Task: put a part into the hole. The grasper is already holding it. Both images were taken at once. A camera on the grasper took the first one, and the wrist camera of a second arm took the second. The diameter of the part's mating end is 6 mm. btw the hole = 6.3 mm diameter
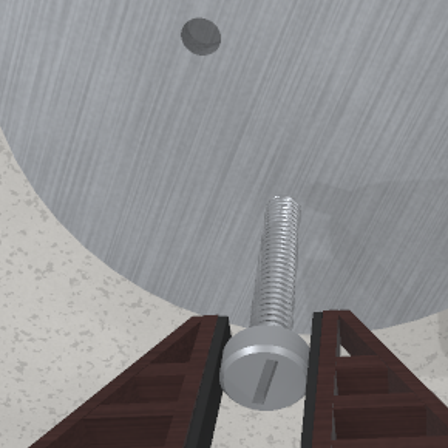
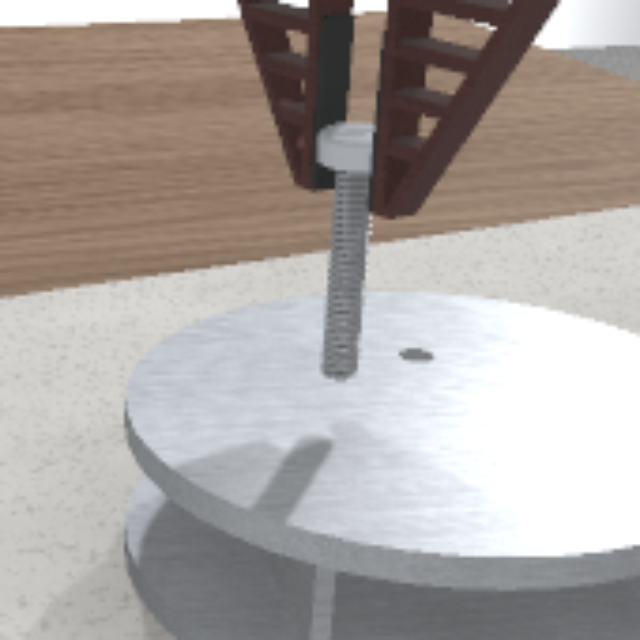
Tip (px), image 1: (283, 209)
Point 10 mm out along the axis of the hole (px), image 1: (188, 61)
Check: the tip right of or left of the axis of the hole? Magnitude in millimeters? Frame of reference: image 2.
Left, 13 mm
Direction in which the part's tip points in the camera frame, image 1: [-0.04, -0.49, 0.87]
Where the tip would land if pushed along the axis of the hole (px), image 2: (335, 412)
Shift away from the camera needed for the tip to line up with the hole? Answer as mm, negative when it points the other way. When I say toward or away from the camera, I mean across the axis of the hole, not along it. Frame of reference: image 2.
27
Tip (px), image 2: (338, 372)
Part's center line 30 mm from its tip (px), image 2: (354, 184)
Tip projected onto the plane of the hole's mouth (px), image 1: (286, 187)
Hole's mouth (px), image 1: (201, 36)
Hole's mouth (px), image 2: (416, 355)
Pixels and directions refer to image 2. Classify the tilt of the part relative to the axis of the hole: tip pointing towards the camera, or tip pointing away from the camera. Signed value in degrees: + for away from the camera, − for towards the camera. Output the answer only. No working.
2.2
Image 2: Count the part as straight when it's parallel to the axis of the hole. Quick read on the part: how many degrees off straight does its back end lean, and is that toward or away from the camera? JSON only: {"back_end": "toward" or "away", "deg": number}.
{"back_end": "toward", "deg": 2.2}
